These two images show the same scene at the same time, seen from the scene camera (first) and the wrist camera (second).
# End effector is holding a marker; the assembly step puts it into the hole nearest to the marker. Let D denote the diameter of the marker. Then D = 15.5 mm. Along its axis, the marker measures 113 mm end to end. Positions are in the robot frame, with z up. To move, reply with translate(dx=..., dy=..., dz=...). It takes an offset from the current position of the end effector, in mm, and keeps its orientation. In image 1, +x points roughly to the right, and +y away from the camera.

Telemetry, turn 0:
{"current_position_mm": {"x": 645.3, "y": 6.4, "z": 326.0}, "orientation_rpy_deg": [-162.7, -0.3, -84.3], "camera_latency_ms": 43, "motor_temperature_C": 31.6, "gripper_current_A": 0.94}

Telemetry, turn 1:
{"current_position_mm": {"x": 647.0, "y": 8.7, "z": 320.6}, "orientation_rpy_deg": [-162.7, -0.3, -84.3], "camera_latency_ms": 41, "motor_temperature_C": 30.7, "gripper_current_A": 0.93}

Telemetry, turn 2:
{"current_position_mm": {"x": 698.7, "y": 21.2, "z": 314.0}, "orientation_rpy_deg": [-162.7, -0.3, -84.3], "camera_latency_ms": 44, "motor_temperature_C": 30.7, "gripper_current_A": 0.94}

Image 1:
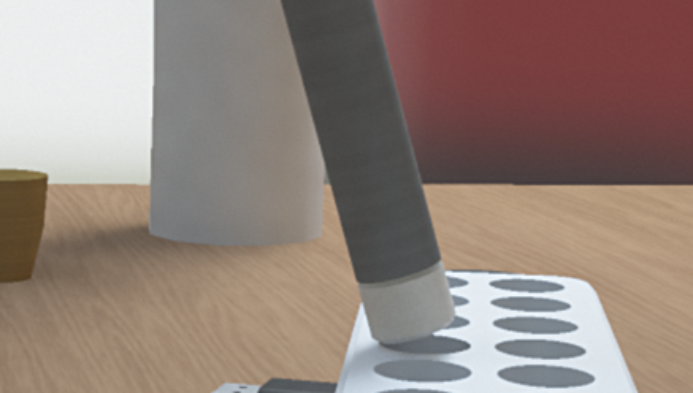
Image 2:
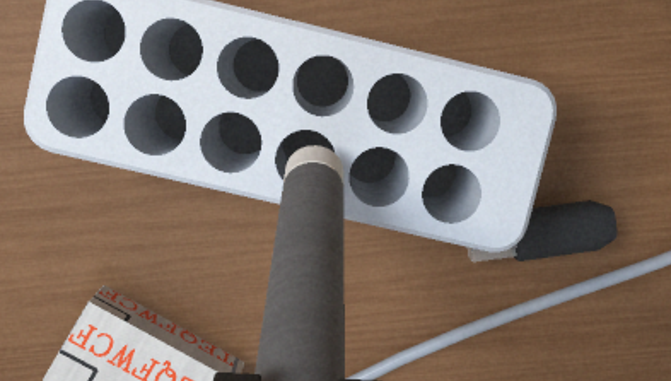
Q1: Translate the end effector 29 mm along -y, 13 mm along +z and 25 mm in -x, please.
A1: translate(dx=-25.0, dy=-29.0, dz=13.0)
